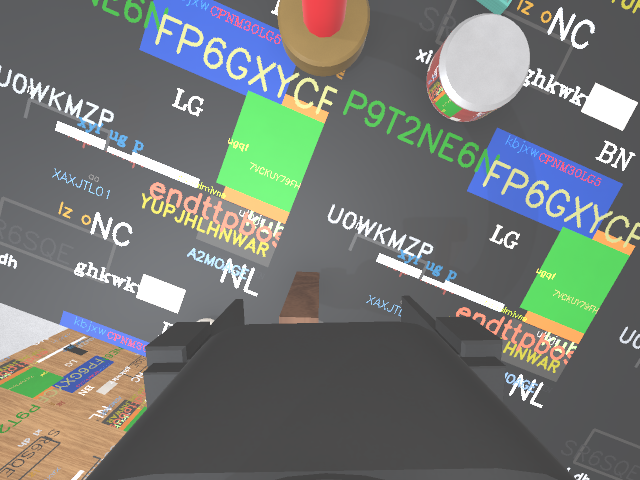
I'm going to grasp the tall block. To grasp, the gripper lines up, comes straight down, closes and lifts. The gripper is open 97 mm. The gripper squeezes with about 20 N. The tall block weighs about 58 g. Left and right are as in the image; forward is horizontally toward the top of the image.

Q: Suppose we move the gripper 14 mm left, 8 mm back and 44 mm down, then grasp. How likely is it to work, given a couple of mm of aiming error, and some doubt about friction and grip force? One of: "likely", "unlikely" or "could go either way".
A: likely

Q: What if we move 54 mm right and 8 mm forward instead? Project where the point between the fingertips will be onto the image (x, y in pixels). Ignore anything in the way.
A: (409, 303)

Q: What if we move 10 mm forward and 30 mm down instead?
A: (322, 284)

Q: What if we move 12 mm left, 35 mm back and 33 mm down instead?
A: (307, 338)

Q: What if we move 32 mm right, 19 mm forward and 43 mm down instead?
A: (362, 268)
